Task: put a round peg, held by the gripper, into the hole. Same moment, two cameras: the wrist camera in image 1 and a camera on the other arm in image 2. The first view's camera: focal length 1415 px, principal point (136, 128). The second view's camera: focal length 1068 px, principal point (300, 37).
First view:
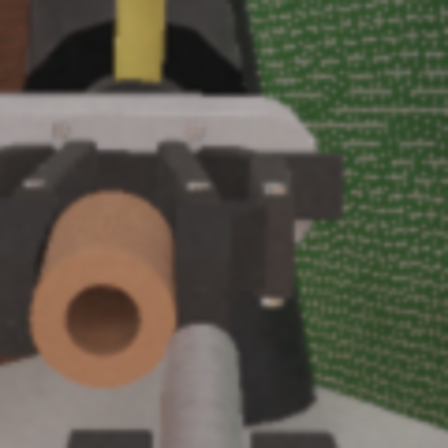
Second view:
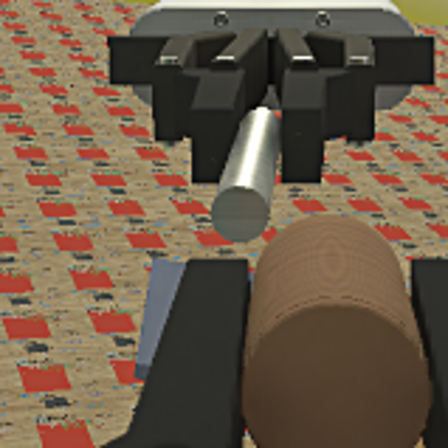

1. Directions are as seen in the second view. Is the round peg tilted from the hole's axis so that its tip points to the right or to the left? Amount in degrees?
left, 1°
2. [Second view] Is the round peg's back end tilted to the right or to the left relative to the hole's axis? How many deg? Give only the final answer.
right, 1°
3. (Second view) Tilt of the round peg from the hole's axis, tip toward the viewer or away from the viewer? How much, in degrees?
0°
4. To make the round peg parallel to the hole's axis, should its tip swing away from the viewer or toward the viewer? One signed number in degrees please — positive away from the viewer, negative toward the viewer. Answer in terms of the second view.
0
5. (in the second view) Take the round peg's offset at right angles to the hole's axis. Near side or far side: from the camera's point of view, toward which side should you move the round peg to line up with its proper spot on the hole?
Far side
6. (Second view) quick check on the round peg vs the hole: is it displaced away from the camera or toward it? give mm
toward the camera, 3.0 mm
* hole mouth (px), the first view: (102, 320)
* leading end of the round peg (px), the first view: (200, 359)
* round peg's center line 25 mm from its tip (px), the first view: (201, 436)
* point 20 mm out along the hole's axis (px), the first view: (96, 369)
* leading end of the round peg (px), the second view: (239, 214)
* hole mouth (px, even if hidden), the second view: (328, 287)
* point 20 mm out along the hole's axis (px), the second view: (325, 245)
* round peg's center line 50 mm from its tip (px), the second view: (256, 148)
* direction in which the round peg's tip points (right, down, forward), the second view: [-0.02, 0.12, -0.99]
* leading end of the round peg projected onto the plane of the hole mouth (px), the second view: (230, 263)
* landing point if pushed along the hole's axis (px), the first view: (196, 298)
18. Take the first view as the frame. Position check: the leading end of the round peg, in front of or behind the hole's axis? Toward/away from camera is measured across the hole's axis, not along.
in front
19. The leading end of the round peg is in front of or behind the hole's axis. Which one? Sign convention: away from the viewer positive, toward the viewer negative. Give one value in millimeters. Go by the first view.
-4.2
